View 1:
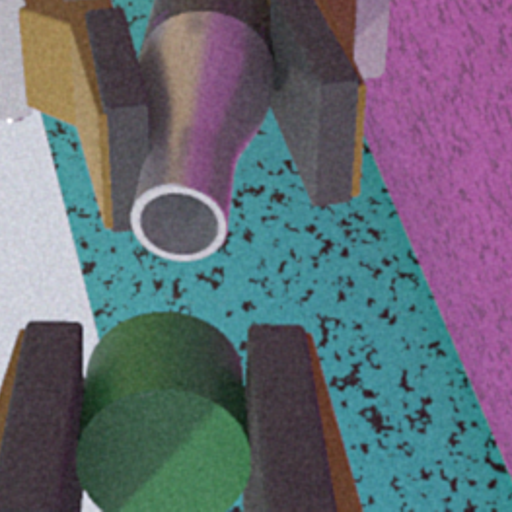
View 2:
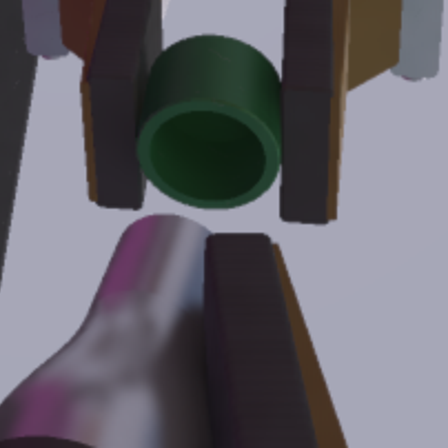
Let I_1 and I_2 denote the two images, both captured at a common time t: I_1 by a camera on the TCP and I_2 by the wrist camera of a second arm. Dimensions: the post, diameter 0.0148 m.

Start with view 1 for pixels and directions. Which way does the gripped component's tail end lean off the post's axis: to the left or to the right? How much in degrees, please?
Right, 6 degrees
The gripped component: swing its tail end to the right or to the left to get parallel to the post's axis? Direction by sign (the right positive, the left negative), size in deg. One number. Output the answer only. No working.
-6
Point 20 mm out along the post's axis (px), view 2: (207, 173)
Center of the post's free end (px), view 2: (174, 265)
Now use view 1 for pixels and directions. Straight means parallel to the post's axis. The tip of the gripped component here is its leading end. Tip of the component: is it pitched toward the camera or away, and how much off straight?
Away, 10°
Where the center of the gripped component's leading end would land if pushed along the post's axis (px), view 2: (163, 277)
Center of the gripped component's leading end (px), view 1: (164, 377)
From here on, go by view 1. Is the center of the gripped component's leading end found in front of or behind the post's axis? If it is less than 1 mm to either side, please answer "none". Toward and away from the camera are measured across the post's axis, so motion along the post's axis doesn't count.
Behind
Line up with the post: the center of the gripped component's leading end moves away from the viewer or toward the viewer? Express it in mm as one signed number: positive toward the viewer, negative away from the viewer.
1.8
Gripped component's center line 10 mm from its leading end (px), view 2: (212, 110)
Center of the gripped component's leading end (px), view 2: (207, 156)
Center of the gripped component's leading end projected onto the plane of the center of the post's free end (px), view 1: (187, 235)
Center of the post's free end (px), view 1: (179, 224)
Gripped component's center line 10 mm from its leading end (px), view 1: (164, 433)
